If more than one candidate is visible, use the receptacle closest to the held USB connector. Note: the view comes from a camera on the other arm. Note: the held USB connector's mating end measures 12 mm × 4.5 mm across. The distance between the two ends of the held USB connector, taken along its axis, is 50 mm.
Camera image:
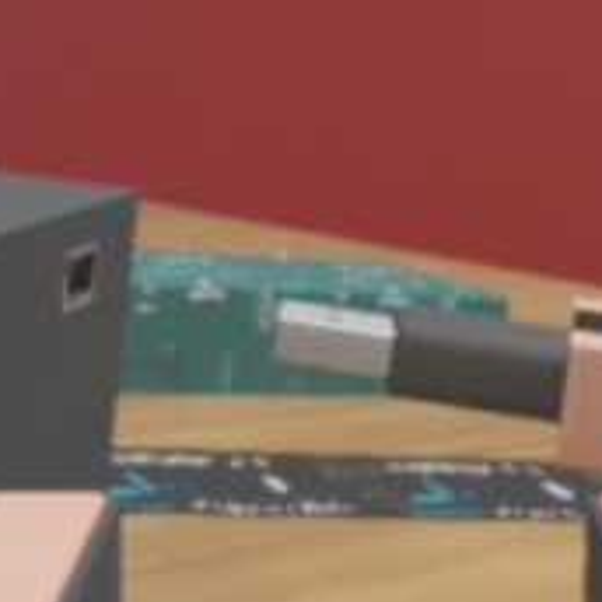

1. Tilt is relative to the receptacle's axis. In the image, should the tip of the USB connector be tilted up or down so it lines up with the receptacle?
down

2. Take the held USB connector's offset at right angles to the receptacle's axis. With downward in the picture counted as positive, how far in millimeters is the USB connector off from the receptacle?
+3 mm

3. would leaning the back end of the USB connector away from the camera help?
no
